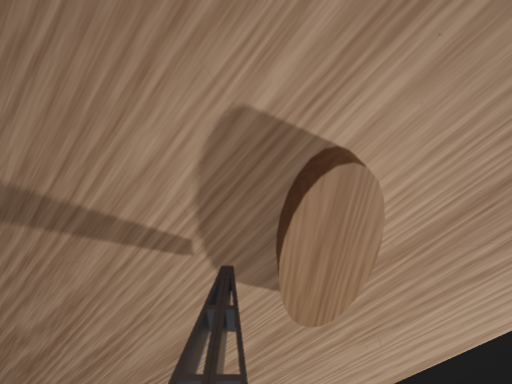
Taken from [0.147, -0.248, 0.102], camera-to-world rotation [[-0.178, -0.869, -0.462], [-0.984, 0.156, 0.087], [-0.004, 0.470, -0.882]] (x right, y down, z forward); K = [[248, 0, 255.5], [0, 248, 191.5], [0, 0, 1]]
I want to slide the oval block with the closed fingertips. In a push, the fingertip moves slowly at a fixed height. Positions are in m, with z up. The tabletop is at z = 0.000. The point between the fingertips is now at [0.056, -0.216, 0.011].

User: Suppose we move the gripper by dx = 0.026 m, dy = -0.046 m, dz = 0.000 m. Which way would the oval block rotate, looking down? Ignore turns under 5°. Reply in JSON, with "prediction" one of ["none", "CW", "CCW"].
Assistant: {"prediction": "CW"}

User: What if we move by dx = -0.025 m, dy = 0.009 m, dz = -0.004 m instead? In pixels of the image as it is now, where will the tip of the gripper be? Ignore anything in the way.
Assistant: [222, 300]

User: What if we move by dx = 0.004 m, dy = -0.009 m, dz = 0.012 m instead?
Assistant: [242, 283]

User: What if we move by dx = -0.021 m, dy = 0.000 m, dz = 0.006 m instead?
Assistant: [236, 310]

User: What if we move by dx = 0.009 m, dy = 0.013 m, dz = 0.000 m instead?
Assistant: [196, 262]
